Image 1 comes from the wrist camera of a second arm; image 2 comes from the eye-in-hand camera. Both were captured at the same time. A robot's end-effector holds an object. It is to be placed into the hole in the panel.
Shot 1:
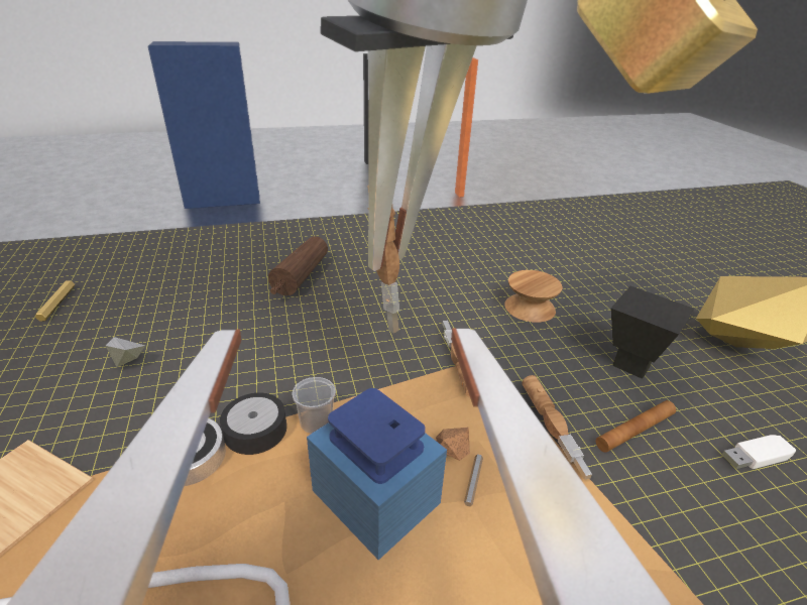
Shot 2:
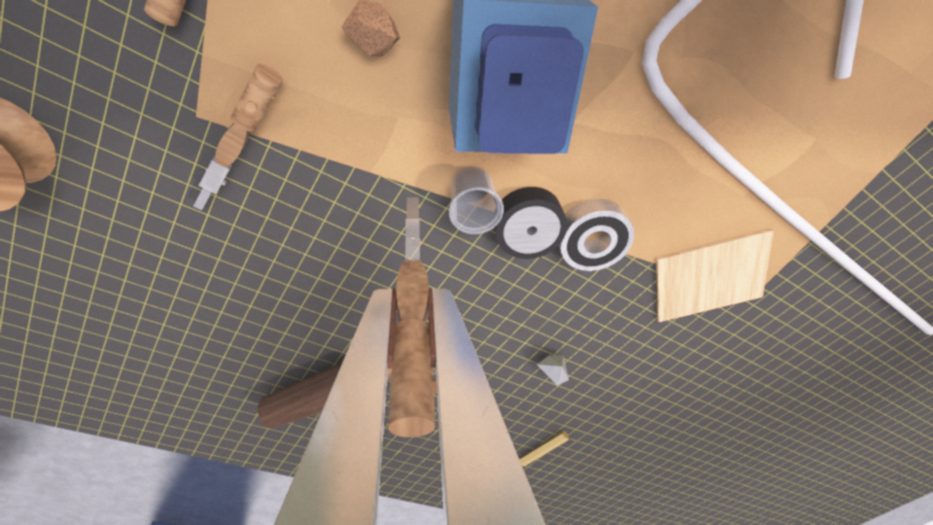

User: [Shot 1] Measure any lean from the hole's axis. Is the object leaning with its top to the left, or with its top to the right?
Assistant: Top to the left
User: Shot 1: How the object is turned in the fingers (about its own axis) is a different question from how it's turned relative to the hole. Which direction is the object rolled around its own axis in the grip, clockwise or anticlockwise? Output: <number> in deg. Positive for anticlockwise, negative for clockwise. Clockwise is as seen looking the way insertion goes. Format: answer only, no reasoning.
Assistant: 0
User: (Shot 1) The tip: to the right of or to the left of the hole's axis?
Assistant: left
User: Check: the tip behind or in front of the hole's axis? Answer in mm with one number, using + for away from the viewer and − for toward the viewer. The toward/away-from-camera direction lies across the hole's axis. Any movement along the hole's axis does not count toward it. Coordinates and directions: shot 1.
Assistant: 54
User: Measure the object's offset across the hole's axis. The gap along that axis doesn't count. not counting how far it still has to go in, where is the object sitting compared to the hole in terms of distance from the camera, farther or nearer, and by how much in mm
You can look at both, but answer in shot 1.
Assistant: farther, 54 mm
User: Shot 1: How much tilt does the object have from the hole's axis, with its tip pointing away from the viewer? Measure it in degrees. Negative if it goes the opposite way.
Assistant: -7
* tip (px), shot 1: [393, 330]
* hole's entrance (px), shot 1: [394, 424]
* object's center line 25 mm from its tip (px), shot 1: [390, 292]
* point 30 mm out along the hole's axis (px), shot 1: [395, 381]
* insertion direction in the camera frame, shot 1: [-0.03, 0.83, 0.56]
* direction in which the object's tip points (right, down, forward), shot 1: [0.08, 0.89, 0.45]
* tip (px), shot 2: [412, 201]
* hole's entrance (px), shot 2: [515, 79]
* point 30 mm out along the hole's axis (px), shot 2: [531, 111]
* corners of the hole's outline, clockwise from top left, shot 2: [509, 72], [522, 73], [521, 86], [508, 85]
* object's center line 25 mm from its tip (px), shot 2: [412, 250]
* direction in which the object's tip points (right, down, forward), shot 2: [-0.07, -0.74, 0.66]
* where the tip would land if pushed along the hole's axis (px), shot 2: [412, 175]
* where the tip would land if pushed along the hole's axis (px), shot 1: [393, 357]
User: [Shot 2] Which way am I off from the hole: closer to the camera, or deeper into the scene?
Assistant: Deeper into the scene.
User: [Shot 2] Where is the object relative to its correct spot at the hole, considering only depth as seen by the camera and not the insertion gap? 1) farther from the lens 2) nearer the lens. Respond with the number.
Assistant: 1
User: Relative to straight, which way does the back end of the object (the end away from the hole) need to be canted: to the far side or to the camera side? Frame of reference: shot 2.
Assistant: Camera side
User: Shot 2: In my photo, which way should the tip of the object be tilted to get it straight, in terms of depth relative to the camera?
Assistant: Away from the camera
